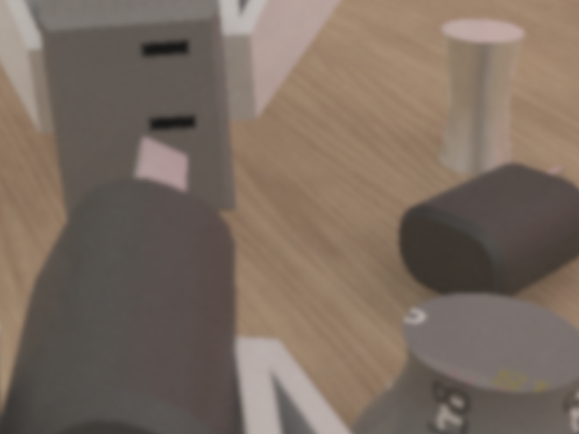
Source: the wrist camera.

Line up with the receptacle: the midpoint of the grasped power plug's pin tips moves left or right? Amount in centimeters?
0.3 cm right
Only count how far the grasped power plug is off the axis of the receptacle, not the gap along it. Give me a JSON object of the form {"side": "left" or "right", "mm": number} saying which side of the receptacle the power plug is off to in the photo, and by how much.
{"side": "left", "mm": 3}
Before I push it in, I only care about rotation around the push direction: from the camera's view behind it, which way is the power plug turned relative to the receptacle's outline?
Clockwise
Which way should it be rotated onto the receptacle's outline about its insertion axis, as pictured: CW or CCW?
CCW
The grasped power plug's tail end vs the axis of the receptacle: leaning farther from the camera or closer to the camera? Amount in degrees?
1° closer
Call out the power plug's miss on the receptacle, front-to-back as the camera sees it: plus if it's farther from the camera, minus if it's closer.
+2 mm
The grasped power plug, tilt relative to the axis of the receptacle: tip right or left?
Right
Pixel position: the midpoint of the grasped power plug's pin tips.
(142, 186)
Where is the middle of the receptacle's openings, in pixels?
(168, 86)
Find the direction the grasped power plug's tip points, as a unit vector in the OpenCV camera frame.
[0.11, -0.37, 0.92]
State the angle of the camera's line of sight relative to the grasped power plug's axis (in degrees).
32
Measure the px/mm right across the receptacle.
6.6
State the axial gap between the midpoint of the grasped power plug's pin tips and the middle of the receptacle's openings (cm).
2.4
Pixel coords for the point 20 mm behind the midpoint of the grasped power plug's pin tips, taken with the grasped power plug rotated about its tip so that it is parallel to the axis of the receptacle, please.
(137, 278)
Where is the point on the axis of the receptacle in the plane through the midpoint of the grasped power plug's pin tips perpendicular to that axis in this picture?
(167, 171)
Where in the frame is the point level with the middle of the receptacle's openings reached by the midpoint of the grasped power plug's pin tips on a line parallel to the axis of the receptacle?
(146, 100)
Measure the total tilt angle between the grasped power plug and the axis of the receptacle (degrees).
2
